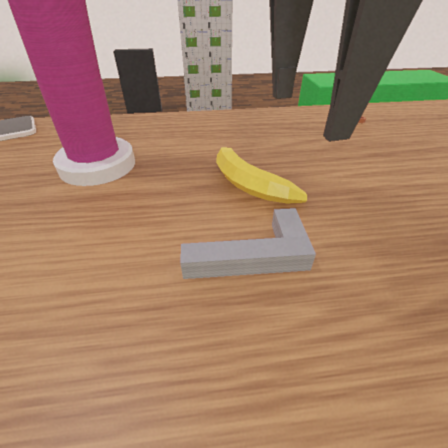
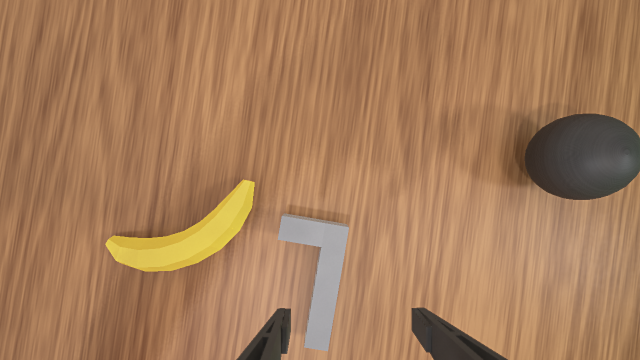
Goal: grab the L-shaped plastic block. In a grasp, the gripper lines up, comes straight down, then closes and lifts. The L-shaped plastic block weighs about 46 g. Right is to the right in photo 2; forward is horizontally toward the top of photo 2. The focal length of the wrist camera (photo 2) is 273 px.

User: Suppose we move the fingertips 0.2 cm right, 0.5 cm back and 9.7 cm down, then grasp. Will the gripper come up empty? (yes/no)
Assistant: yes

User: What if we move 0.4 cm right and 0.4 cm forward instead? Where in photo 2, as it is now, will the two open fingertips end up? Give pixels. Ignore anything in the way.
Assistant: (299, 310) and (419, 309)

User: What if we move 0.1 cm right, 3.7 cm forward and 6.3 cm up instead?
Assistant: (269, 293) and (520, 292)

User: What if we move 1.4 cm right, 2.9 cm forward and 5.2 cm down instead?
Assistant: (321, 232) and (404, 232)

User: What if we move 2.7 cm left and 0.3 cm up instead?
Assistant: (227, 323) and (351, 322)

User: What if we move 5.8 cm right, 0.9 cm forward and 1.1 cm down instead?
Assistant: (412, 287) and (520, 287)

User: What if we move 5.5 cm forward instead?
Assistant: (291, 193) and (410, 194)

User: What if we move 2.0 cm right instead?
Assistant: (335, 319) and (455, 318)
